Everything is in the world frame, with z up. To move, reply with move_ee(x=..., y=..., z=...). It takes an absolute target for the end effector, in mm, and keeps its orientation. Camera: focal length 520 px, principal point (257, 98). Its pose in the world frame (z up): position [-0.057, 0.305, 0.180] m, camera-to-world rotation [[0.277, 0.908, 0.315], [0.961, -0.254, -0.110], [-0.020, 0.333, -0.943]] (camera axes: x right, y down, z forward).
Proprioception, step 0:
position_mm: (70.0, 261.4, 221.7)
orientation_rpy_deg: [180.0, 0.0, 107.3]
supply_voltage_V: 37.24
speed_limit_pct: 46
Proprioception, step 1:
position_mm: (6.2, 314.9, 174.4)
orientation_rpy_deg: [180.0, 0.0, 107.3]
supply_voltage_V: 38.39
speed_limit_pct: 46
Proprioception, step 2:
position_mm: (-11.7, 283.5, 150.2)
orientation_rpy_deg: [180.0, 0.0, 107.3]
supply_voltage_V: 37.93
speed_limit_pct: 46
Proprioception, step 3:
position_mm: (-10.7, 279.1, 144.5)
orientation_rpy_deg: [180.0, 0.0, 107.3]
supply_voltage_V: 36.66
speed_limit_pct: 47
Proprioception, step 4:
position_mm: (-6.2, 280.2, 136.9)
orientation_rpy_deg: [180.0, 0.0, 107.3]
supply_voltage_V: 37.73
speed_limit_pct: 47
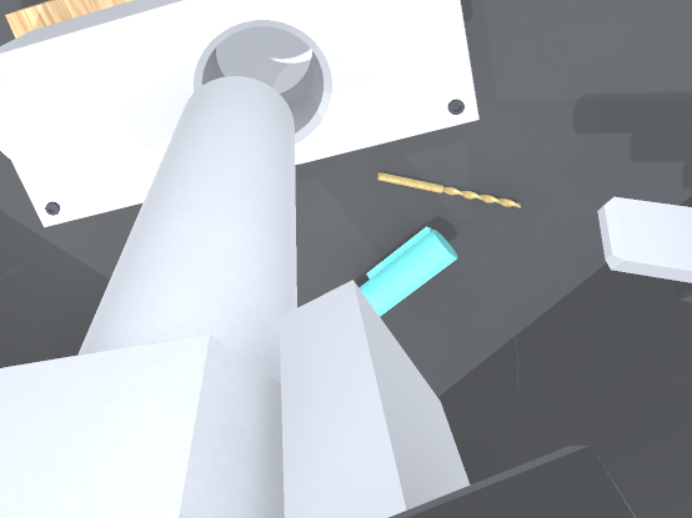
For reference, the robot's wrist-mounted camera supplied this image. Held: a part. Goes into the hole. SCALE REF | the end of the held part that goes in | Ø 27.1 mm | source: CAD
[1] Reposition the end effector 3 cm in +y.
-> move_ee(x=-6.2, y=310.2, z=136.9)
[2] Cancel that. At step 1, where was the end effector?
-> (6.2, 314.9, 174.4)
